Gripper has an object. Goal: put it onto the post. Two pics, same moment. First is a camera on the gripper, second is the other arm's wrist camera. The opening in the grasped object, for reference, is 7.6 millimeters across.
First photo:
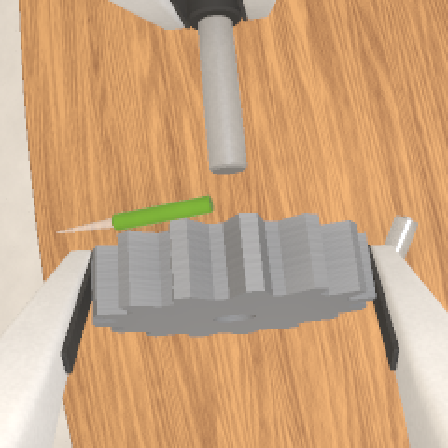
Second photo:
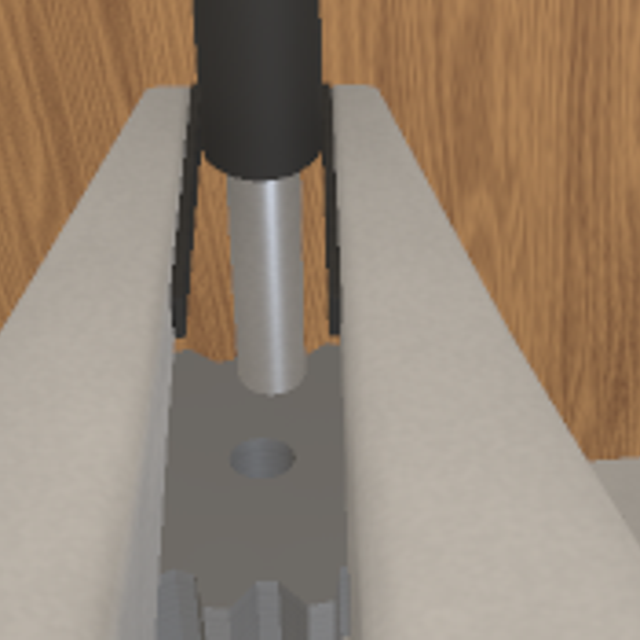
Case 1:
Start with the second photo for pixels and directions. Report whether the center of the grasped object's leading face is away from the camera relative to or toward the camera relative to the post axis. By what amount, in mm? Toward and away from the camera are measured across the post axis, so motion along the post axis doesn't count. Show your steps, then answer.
The second photo: leading end at (262, 458), post at (271, 374)
The first photo: leading end at (228, 255), post at (228, 170)
Let g be the gap along the axis, d the offset away from the second photo's camera, and s the offset to the right in the second photo
s ≈ -1.5 mm
In the second photo it looks 10.2 mm out along the axis: 0.69 g - 0.72 d - 0.01 s = 10.2
In the first photo it looks 15.6 mm out along the axis: 0.98 g + 0.21 d - 0.01 s = 15.6
Solving: g = 15.7 mm, d = 0.9 mm
=> away, 0.9 mm
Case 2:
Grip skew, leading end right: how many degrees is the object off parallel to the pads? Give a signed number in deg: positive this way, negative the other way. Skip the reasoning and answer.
-4
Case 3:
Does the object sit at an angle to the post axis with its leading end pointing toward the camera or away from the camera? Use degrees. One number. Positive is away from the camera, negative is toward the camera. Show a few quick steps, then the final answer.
Leading end at (262, 458)
10 mm back along its center line: (265, 517)
If it were straight, that would be at (264, 508)
The difference has a component of 10.0 px toward the camera
At about 6.18 px/mm, that's 10.0 / 6.18 = 1.6 mm
Its rear end leans asin(1.6 / 10) = 9° that way, so its leading end points away from the camera
=> 9
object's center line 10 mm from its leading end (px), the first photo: (233, 307)
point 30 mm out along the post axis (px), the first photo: (244, 330)
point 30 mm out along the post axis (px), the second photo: (278, 534)
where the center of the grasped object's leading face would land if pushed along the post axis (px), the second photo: (257, 368)
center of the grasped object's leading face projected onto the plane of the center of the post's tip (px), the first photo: (221, 172)
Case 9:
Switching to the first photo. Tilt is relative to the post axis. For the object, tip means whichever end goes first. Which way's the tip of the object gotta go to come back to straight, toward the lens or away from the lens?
Toward
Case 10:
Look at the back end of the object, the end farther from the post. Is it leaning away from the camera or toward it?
Toward it
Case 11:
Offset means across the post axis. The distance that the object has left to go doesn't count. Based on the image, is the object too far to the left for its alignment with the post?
Yes
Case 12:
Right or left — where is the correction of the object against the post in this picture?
Right
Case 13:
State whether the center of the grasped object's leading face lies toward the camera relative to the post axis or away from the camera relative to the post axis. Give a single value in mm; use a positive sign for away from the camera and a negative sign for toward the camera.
1.2
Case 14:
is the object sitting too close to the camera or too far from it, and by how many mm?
too far from the camera, 1.2 mm
